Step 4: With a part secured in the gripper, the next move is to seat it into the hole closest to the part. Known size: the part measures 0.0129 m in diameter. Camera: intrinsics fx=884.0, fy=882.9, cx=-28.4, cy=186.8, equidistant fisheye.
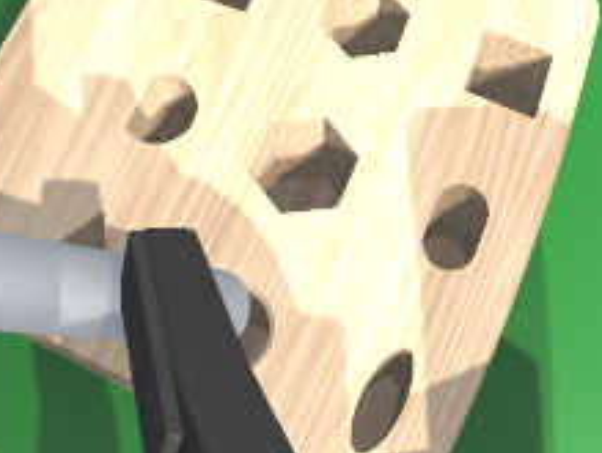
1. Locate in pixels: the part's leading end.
x=218, y=308
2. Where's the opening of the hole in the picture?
x=225, y=326
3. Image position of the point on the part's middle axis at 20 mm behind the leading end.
x=134, y=298
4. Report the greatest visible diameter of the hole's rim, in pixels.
89
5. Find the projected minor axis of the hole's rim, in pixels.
85
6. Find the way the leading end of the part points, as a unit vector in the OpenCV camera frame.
[0.81, 0.17, 0.56]
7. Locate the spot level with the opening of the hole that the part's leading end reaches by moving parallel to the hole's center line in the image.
x=225, y=326
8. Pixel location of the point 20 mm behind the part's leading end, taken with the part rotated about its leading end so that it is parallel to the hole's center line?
x=204, y=275
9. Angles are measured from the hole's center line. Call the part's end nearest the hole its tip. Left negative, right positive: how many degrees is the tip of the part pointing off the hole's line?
33°
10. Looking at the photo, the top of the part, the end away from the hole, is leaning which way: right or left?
left
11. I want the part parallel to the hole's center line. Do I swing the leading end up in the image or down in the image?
down
